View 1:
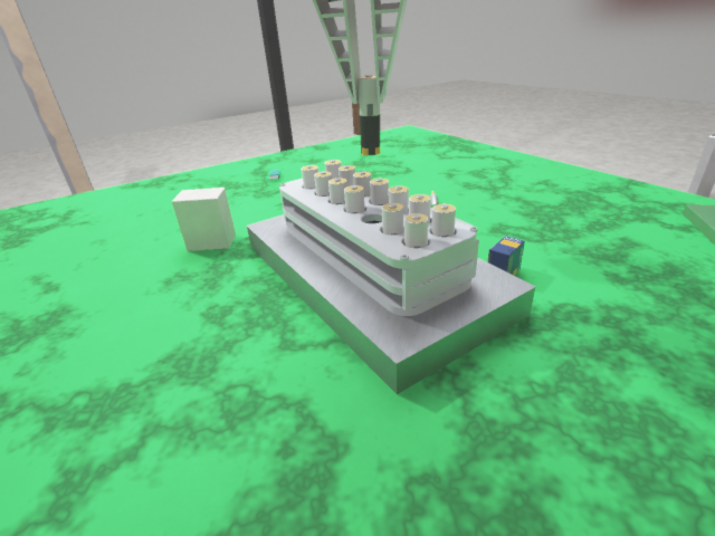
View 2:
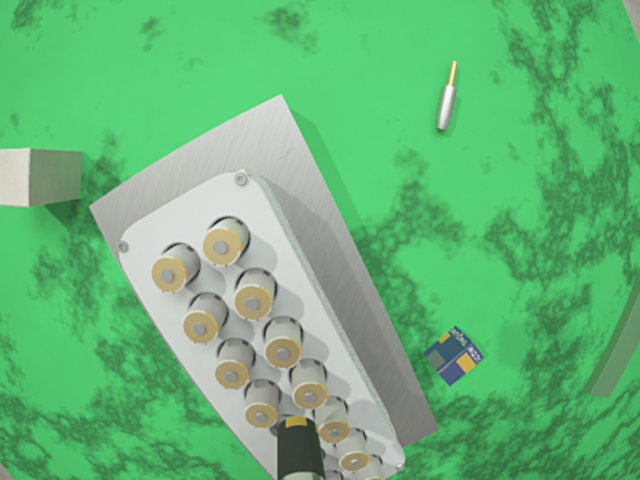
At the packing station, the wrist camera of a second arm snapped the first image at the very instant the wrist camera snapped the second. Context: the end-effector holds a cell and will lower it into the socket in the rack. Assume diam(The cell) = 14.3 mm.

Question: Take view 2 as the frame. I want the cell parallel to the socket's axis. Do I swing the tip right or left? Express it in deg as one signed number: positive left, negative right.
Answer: -1.0

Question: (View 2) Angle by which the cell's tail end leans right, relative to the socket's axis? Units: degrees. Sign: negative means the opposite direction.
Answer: 1.0

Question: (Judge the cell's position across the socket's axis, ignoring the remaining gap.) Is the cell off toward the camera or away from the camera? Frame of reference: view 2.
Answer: toward the camera

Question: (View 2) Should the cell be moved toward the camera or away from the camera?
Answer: away from the camera

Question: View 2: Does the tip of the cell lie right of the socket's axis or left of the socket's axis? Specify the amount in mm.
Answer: right, 4.2 mm

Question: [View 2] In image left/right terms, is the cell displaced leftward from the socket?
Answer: No

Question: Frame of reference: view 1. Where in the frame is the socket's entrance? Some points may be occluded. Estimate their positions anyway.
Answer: (373, 218)

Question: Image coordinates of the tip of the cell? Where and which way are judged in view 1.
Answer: (370, 153)

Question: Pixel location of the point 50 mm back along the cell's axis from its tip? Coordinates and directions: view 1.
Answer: (368, 77)

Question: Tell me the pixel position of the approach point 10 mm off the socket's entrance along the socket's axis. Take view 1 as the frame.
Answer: (372, 204)

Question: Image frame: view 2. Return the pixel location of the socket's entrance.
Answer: (287, 428)

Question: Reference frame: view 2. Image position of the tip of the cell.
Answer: (297, 430)

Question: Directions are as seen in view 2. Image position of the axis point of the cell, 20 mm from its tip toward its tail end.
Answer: (300, 471)

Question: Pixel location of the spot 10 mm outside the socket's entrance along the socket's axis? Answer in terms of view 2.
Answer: (287, 442)

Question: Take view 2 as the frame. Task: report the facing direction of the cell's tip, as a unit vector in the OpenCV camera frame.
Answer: [-0.10, -0.18, 0.98]

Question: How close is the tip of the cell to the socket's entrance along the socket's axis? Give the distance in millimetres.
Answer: 36.9 mm

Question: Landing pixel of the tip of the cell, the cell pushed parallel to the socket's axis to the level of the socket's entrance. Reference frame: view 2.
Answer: (295, 375)

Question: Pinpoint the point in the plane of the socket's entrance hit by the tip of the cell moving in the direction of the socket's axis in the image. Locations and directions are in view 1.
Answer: (372, 201)

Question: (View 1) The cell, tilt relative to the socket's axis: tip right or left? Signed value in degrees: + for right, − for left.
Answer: -1.0

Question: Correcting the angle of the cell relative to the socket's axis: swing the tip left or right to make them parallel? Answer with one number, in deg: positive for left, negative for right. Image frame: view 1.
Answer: -1.0
